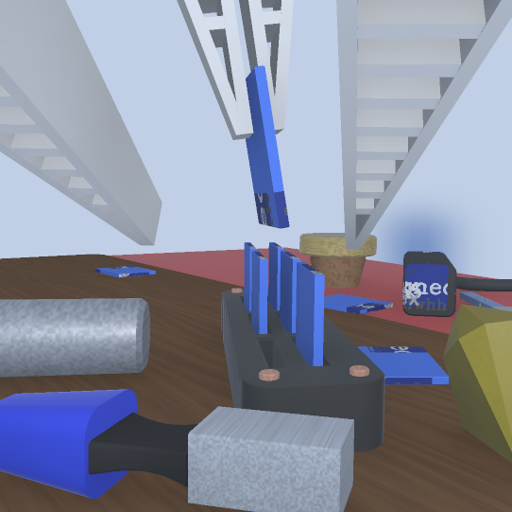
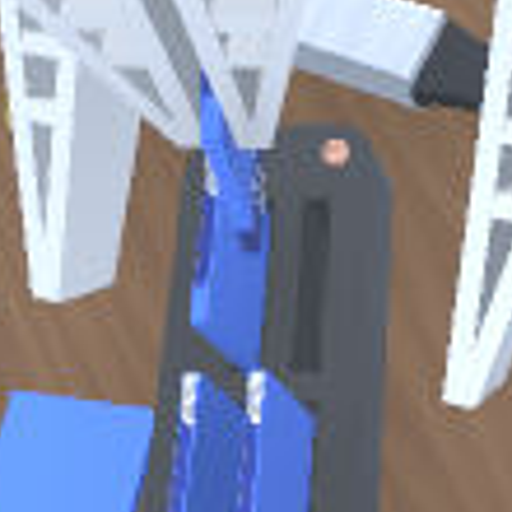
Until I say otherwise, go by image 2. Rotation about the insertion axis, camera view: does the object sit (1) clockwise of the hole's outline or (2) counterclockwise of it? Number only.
2

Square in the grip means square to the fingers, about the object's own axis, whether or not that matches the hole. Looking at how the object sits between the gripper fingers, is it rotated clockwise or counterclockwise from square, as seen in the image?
Counterclockwise

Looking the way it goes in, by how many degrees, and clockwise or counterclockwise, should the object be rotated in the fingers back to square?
It should be rotated 4.4° clockwise back to square.

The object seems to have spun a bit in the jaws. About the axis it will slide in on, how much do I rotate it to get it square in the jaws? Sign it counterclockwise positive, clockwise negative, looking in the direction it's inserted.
-4.4°

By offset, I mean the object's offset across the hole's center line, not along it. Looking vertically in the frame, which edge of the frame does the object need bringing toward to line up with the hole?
The bottom edge

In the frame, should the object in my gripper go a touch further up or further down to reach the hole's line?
down

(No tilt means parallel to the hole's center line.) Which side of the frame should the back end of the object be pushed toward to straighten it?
Left

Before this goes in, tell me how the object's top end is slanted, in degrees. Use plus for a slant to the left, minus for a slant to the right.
-9.7°

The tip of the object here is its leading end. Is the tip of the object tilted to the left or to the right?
The tip is tilted to the left.

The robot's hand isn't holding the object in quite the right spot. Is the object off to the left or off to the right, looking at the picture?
It's off to the right.

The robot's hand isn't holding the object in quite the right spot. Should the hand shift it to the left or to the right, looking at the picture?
It should shift it to the left.

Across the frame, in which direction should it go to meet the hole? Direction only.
left
